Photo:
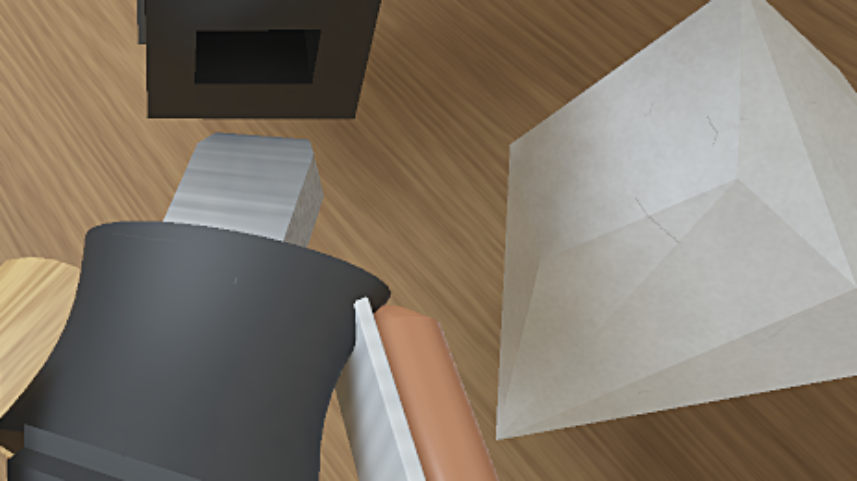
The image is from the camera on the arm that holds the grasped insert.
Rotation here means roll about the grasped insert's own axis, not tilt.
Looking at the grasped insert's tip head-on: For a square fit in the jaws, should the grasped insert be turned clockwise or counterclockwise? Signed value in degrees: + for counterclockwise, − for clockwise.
20.7
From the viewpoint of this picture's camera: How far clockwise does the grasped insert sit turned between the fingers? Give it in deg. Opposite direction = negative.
-20.7
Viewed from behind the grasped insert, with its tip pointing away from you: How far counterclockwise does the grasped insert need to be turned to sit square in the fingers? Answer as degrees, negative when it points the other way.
-20.7
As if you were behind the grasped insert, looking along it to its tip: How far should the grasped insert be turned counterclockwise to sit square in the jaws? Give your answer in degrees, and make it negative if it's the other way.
-20.7
